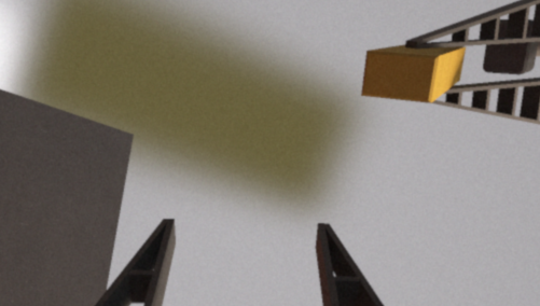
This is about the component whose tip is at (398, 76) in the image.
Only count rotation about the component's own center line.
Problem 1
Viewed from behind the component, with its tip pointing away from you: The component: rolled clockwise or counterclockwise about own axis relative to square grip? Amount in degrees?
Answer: 4.1° counterclockwise
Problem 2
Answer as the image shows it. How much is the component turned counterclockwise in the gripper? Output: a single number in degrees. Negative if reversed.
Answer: -4.1
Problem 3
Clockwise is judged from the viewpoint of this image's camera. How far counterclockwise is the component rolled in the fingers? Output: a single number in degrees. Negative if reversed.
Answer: -4.1
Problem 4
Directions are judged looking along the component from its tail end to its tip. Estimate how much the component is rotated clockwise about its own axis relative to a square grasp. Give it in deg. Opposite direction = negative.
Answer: -4.1
